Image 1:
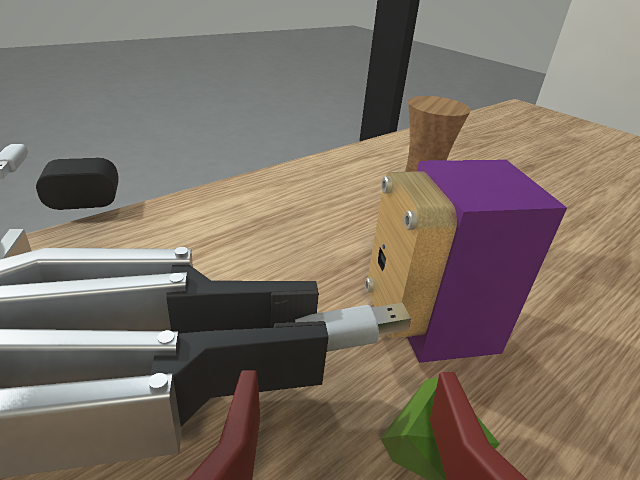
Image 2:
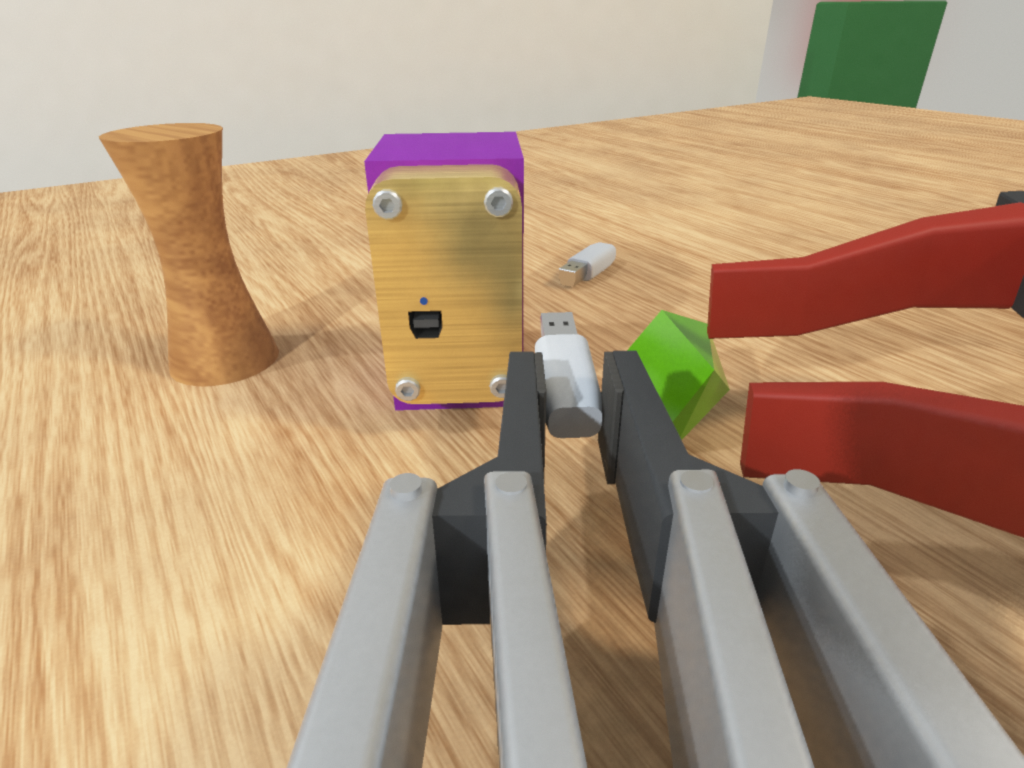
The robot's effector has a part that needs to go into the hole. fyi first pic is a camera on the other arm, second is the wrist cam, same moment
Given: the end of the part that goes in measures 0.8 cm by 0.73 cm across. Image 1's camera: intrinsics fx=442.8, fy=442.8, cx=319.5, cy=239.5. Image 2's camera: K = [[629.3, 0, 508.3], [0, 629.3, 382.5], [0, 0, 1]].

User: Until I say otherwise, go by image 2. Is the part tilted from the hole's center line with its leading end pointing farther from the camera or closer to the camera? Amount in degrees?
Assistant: closer, 6°
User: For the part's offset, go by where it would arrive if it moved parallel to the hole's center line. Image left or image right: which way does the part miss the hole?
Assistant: Image right
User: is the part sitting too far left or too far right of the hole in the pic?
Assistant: too far right
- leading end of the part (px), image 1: [406, 317]
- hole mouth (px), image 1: [381, 259]
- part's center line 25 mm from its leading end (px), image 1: [337, 329]
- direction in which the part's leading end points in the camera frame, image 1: [0.98, -0.14, 0.13]
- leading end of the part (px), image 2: [555, 324]
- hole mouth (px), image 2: [425, 324]
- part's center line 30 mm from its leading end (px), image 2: [570, 396]
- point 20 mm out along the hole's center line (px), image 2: [419, 362]
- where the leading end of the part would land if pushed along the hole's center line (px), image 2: [555, 321]
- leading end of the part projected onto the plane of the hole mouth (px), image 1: [410, 317]
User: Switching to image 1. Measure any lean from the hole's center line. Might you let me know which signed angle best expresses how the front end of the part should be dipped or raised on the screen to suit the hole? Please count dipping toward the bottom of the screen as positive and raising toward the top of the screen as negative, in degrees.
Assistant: +5°
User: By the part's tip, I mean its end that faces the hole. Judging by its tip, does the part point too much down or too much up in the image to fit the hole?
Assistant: up
